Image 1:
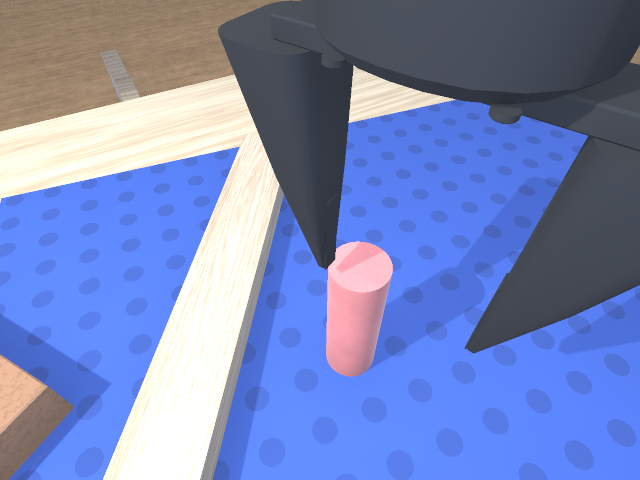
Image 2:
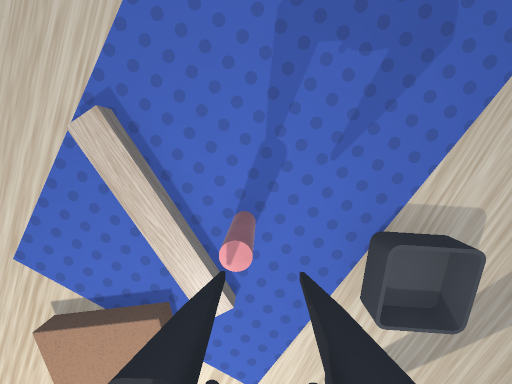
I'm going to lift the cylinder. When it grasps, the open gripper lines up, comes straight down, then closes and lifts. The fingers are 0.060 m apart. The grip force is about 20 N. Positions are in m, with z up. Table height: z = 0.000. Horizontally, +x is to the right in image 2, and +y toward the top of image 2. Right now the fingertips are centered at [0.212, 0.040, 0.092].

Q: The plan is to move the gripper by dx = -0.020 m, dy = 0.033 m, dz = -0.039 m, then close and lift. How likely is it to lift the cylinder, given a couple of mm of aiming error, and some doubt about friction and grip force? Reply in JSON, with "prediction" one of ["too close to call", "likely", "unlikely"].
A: {"prediction": "unlikely"}

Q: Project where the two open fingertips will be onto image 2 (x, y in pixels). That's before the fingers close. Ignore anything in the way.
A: [210, 220] and [272, 220]

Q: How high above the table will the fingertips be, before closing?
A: 0.054 m

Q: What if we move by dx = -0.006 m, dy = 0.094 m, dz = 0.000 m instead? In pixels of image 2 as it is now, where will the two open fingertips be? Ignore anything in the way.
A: [213, 157] and [296, 157]

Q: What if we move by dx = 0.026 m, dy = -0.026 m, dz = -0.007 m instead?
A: [257, 296] and [327, 297]

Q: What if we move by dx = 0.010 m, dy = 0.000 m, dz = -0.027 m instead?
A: [241, 258] and [305, 258]

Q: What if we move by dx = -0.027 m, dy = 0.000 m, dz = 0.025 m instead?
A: [181, 295] and [267, 296]
